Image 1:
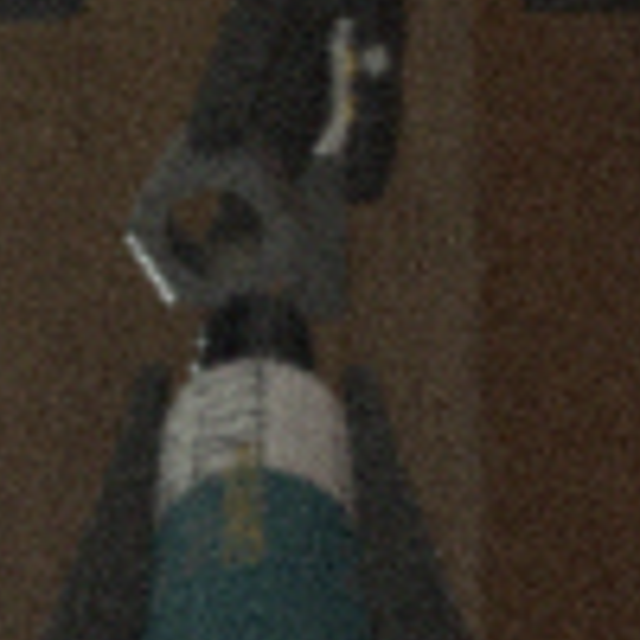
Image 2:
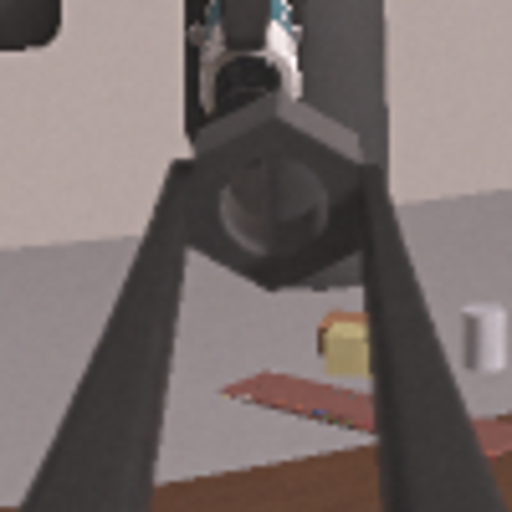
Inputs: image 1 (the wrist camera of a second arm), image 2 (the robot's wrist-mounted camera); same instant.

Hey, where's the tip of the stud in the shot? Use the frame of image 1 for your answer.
[255, 341]
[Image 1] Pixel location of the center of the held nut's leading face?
[214, 234]
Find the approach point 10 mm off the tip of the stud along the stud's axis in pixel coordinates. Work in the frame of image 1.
[255, 294]
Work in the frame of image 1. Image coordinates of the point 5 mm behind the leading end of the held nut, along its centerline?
[217, 215]
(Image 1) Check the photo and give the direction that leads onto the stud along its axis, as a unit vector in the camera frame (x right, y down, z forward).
[0.00, 0.27, -0.96]
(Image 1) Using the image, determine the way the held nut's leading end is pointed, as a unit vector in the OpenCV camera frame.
[-0.05, 0.31, -0.95]
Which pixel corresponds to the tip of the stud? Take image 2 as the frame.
[249, 125]
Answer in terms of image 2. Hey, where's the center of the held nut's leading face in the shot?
[276, 174]
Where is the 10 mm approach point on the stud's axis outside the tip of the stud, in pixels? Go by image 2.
[250, 149]
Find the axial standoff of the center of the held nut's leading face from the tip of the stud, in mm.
31.2 mm
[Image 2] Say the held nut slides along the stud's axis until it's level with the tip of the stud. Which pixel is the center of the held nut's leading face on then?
[270, 92]
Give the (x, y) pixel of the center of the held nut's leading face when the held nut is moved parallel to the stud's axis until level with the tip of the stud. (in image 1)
[205, 368]
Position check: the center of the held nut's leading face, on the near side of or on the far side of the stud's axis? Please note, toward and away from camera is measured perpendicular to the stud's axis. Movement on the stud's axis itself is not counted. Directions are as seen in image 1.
far side
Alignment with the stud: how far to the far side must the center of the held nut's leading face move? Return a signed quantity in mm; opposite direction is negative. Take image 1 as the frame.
-2.7
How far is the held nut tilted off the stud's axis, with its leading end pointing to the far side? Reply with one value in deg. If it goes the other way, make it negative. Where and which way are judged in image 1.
2.3
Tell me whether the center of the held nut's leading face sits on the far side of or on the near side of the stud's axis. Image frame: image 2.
near side
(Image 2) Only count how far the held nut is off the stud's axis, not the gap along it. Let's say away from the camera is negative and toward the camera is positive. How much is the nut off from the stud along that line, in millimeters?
+4.1 mm
